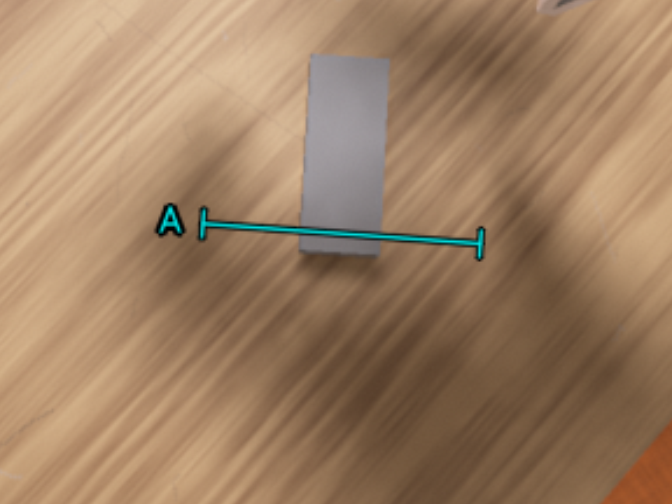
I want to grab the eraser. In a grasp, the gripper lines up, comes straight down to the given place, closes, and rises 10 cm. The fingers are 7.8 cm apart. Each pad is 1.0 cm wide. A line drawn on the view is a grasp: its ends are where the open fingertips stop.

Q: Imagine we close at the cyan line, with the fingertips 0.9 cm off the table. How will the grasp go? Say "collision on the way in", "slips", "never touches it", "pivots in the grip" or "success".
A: success
